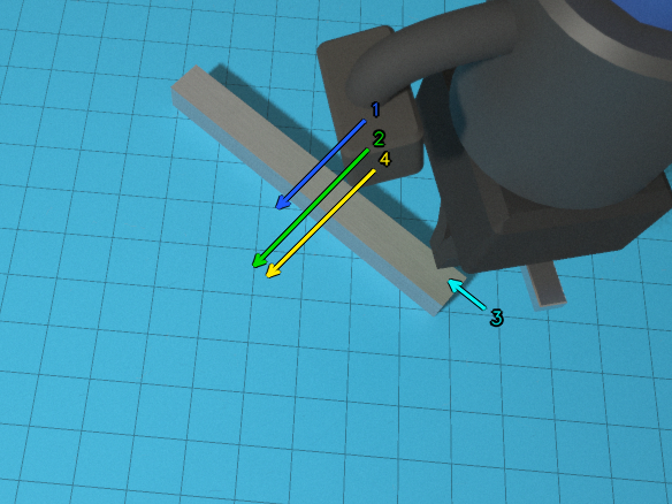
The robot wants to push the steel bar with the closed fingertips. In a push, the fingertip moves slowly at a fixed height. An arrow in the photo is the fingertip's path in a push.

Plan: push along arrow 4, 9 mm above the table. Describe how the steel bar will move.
It slides, and turns clockwise by about 40° (seen from above).
